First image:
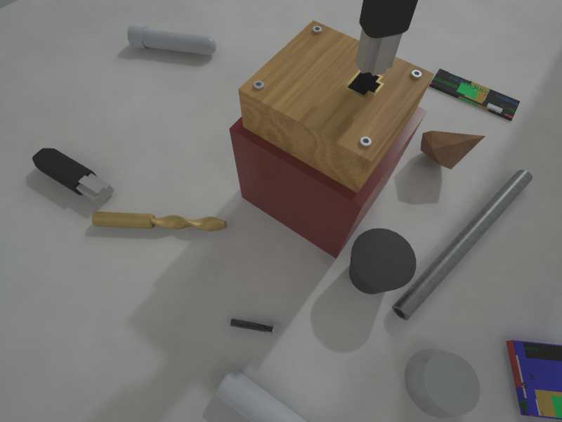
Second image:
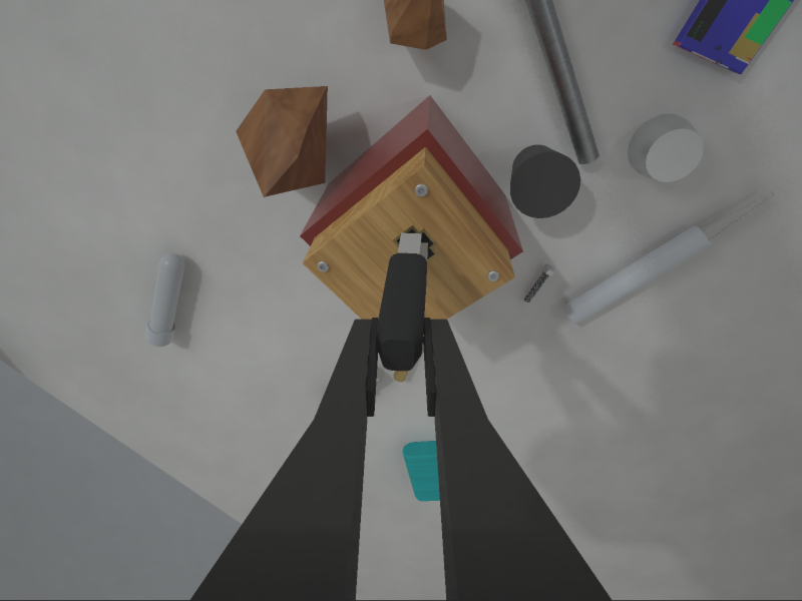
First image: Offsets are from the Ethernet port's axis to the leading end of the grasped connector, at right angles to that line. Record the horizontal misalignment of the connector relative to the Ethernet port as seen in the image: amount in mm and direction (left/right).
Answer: 1.6 mm right
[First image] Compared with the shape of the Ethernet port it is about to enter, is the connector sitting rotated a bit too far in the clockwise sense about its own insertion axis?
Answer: Yes
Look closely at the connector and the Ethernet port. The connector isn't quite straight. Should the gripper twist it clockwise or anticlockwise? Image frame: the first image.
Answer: anticlockwise
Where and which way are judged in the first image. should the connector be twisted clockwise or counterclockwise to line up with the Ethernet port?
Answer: counterclockwise
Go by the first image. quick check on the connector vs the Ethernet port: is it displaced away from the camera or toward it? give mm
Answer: away from the camera, 2.6 mm
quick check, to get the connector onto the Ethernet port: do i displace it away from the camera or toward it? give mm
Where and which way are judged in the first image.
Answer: toward the camera, 2.6 mm
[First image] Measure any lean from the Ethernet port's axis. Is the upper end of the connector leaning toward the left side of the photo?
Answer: Yes
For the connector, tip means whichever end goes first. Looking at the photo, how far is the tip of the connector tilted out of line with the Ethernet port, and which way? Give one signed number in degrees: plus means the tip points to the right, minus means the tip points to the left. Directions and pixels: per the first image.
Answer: 2°
